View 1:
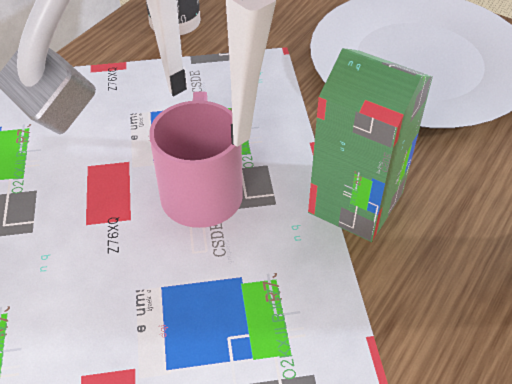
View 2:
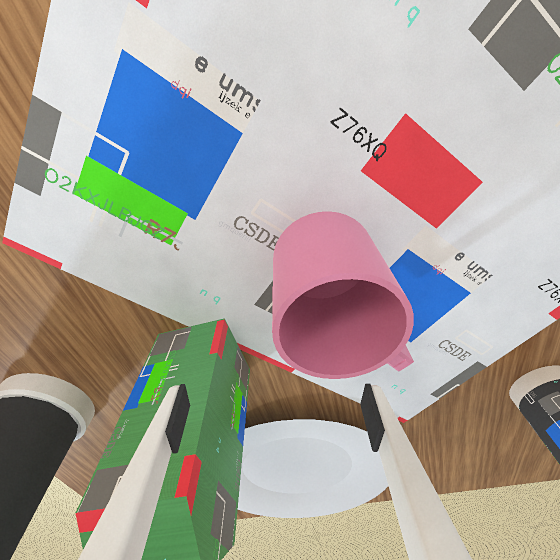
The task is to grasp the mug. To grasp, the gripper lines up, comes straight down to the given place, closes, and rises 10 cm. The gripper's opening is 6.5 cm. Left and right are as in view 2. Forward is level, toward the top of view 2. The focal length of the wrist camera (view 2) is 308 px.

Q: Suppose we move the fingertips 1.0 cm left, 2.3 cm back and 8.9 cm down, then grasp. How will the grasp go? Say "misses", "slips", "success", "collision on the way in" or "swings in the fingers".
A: success
